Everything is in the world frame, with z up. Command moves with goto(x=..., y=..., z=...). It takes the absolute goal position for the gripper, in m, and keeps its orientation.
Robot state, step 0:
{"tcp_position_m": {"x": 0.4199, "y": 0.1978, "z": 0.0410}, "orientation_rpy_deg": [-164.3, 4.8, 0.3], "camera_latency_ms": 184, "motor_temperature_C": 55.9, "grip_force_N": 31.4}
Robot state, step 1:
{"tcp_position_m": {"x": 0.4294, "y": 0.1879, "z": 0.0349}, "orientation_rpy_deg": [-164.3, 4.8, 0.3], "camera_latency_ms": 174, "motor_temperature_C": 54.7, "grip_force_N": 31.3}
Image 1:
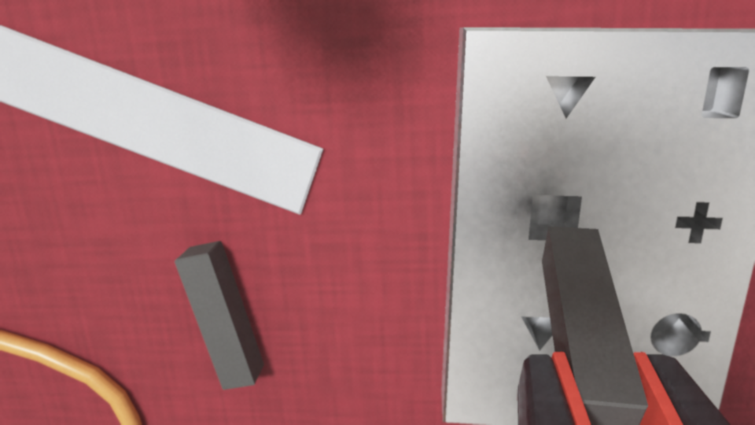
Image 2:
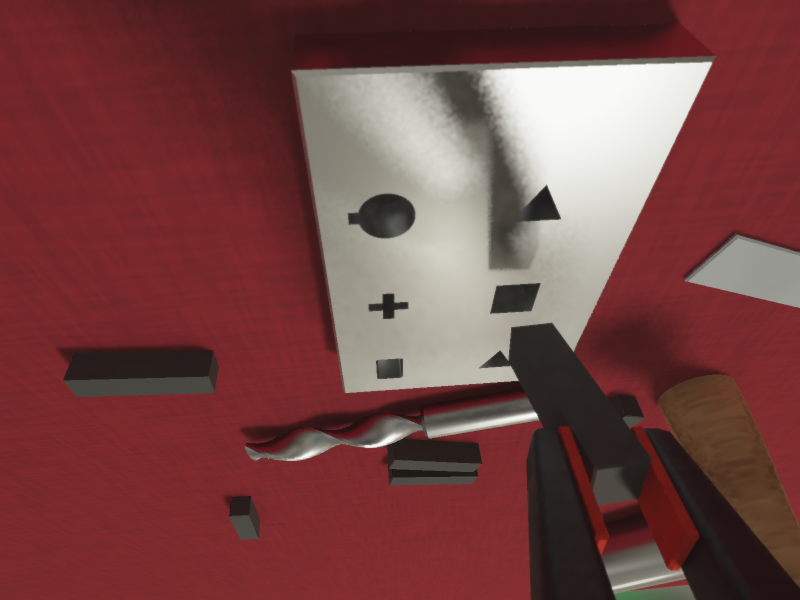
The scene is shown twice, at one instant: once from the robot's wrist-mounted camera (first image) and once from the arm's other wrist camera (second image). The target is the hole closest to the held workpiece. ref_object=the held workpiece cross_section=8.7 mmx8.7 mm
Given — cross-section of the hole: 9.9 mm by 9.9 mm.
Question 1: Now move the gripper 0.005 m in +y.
goto(x=0.4294, y=0.1929, z=0.0349)
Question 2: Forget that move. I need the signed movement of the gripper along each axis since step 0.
{"x": 0.0095, "y": -0.0099, "z": -0.0061}
